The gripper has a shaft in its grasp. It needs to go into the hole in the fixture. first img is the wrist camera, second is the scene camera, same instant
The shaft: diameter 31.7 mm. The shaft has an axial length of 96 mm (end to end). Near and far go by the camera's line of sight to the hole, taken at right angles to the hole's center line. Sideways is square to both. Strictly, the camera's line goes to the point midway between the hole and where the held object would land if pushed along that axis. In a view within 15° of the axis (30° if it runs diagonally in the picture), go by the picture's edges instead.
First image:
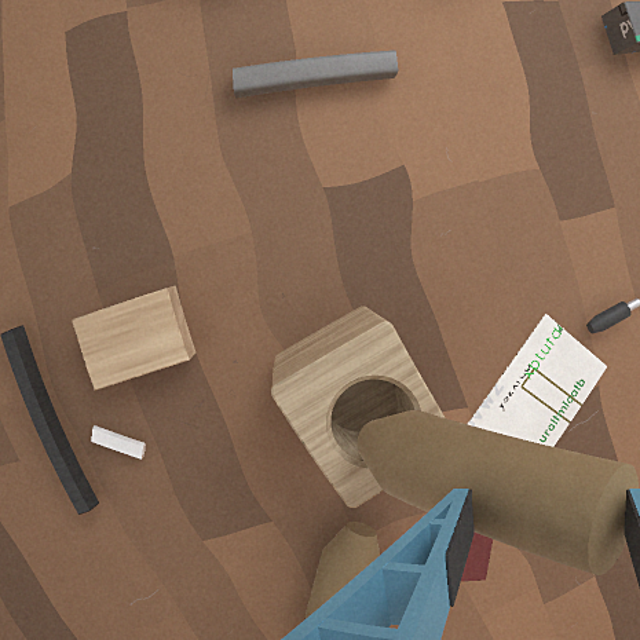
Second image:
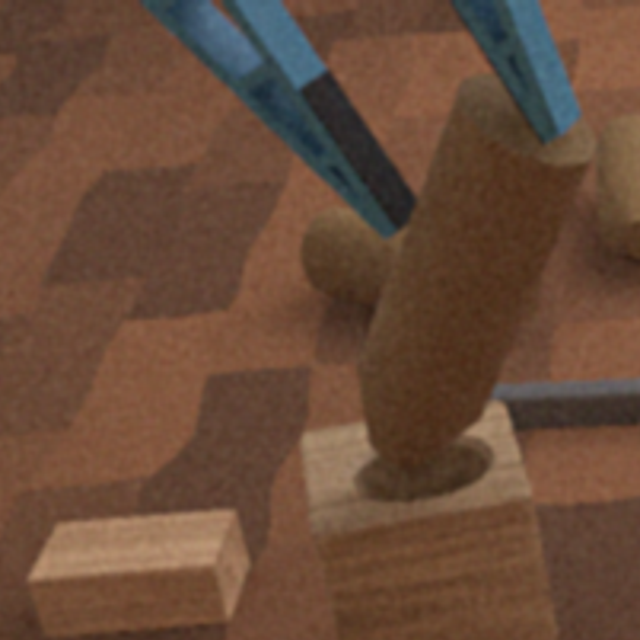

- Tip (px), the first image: [373, 440]
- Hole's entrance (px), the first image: [374, 423]
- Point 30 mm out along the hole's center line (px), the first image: [390, 450]
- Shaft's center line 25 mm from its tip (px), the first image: [421, 459]
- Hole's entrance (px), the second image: [419, 466]
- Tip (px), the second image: [398, 444]
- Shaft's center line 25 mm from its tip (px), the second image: [429, 367]
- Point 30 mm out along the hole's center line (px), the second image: [395, 354]
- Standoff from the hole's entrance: 7.8 mm
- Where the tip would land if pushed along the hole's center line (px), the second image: [404, 473]
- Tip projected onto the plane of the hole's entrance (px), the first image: [369, 433]

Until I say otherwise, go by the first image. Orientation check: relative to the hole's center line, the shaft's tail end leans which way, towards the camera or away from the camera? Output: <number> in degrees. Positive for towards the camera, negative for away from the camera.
-15

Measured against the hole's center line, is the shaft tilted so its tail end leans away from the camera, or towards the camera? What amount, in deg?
15° away

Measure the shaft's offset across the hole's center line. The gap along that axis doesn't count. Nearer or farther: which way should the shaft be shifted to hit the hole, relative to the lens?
Nearer

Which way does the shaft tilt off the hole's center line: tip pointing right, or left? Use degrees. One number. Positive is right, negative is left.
-27

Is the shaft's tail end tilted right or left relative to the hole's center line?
Right

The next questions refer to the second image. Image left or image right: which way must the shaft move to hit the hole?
Image right

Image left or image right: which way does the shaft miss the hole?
Image left

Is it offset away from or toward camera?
Toward

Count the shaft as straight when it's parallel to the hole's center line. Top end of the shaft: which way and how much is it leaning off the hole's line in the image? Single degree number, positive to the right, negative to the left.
26°

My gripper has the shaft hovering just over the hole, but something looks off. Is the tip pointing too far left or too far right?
Too far left.
